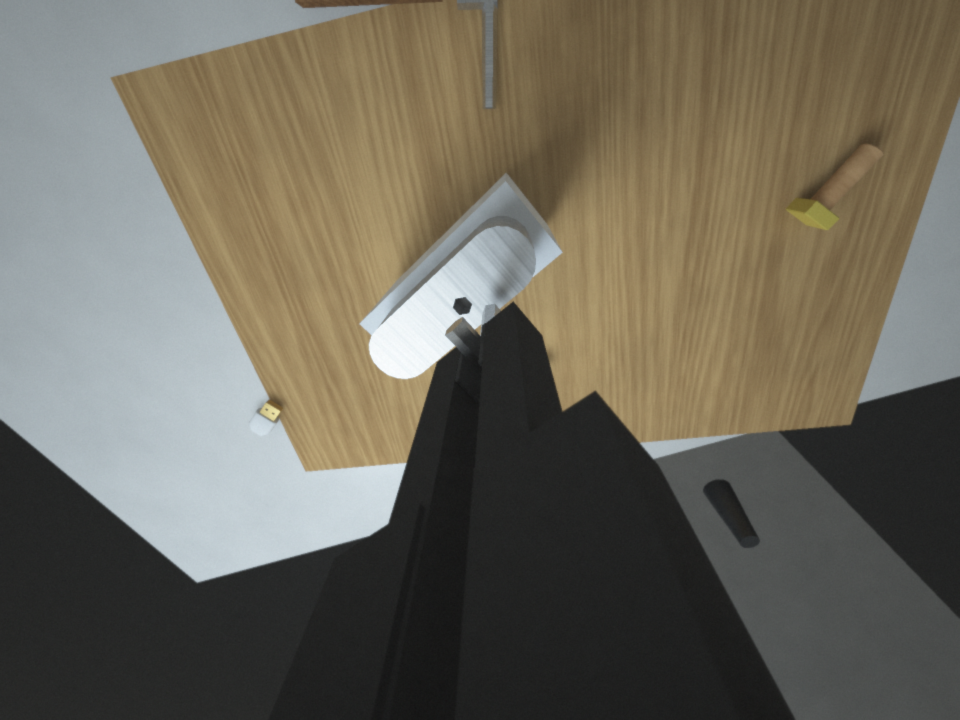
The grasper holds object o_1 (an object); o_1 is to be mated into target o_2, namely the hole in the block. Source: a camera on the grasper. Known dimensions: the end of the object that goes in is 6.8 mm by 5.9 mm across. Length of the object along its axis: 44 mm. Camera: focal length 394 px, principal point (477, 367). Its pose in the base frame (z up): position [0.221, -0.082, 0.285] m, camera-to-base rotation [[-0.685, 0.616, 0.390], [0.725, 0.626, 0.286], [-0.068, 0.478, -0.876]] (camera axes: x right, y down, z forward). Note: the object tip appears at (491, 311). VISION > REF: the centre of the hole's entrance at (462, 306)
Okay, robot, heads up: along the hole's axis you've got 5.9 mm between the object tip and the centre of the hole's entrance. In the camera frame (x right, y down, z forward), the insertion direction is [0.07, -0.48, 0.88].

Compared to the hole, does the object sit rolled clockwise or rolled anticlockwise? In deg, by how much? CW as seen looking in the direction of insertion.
1.5° clockwise
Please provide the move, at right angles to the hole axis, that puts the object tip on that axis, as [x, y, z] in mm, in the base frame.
[7.9, -8.0, 0.0]
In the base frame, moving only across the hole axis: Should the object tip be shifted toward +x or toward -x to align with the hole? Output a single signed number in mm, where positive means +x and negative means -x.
7.9
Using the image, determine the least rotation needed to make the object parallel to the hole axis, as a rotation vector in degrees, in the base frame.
[0, 1, 0]
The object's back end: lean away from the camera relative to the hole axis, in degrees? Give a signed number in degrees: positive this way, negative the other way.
-0.9
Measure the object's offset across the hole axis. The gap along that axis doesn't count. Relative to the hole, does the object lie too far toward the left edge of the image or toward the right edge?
It lies too far toward the right edge.
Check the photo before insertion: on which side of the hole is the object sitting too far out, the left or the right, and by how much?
The right, 11.0 mm
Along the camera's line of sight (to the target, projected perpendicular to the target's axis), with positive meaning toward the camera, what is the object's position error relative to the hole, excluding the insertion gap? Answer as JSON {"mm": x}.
{"mm": 2.3}
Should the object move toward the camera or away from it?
away
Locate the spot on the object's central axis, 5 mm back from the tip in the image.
(491, 316)
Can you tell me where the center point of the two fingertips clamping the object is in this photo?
(488, 347)
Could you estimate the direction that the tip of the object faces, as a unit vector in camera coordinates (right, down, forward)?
[0.05, -0.47, 0.88]
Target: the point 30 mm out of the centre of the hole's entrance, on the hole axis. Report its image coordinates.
(452, 339)
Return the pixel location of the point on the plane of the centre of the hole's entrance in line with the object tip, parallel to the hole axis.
(492, 306)
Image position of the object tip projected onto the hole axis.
(460, 311)
